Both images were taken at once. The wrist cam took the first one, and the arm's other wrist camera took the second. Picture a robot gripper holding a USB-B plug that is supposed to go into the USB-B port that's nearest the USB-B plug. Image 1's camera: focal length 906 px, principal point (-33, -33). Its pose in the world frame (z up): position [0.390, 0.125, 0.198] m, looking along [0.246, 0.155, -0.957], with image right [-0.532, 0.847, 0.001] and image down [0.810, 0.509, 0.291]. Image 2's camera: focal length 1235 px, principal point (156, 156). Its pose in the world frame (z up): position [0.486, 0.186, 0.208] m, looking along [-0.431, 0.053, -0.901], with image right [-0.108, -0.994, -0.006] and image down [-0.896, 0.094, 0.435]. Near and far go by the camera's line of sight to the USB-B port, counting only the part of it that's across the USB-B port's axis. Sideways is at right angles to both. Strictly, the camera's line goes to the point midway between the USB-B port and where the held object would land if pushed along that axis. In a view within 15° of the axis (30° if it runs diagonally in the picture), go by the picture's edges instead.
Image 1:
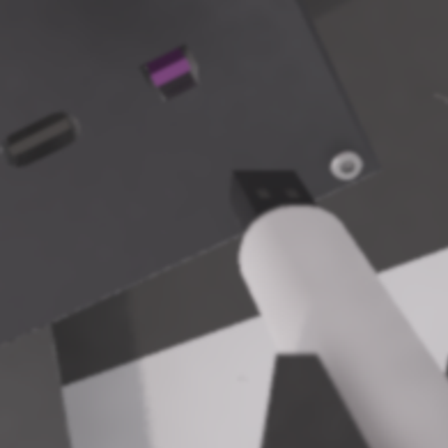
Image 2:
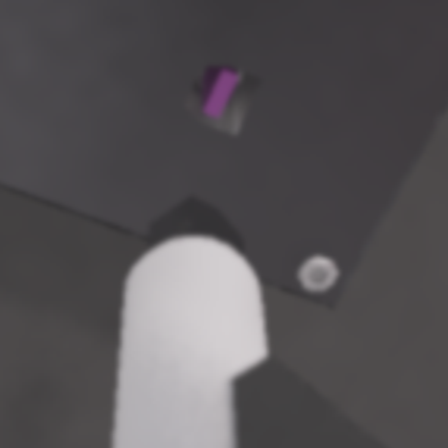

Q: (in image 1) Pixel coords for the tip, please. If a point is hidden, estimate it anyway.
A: (259, 194)
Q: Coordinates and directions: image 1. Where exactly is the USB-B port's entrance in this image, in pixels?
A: (172, 74)
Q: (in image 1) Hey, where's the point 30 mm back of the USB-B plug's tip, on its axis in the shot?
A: (354, 360)
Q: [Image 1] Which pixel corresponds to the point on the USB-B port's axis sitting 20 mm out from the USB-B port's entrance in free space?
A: (202, 130)
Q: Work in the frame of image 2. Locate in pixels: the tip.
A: (191, 232)
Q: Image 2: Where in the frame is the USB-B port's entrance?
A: (221, 96)
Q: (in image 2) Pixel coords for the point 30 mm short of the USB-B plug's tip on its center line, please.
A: (194, 407)
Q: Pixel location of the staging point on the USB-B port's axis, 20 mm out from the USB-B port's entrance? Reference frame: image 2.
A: (228, 165)
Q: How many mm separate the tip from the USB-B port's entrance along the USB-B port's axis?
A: 34 mm
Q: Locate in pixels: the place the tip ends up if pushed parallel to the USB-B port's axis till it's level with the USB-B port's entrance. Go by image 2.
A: (186, 104)
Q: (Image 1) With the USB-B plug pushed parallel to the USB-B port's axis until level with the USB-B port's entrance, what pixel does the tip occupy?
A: (196, 85)
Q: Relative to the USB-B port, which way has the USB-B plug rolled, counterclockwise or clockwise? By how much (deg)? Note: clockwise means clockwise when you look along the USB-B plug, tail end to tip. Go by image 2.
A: Clockwise, 29 degrees
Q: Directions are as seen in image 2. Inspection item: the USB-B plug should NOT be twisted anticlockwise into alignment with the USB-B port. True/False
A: False
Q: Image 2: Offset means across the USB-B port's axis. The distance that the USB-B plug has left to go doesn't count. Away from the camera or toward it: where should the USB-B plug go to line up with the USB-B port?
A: Toward it
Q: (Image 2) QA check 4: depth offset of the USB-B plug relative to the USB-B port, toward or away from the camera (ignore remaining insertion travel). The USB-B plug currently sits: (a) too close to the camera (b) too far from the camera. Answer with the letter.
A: b
